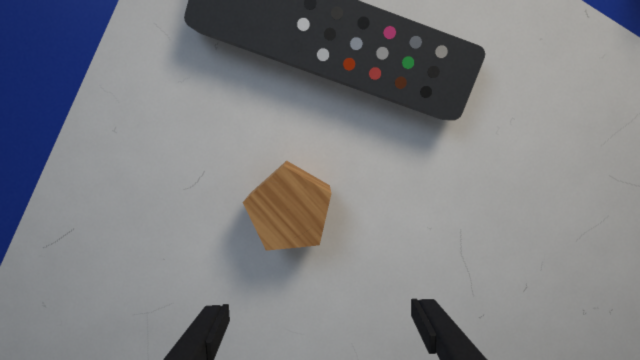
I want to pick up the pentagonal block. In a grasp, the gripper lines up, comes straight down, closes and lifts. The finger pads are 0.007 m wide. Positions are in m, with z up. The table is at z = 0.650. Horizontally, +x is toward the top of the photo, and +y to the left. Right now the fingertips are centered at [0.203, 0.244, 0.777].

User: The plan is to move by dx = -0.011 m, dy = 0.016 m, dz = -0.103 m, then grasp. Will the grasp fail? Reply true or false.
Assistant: false

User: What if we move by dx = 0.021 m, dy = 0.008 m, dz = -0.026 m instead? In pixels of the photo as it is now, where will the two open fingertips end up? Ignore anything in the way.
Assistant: [221, 232] and [377, 228]

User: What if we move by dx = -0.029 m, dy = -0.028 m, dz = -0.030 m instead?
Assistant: [311, 338] and [456, 334]

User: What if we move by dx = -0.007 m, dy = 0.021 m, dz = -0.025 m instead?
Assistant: [192, 297] and [345, 293]

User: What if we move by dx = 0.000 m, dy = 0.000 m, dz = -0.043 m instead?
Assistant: [249, 265] and [388, 261]

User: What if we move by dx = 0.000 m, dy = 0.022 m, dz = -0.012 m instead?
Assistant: [176, 295] and [344, 290]

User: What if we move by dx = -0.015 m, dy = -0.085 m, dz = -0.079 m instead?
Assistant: [415, 264] and [528, 261]
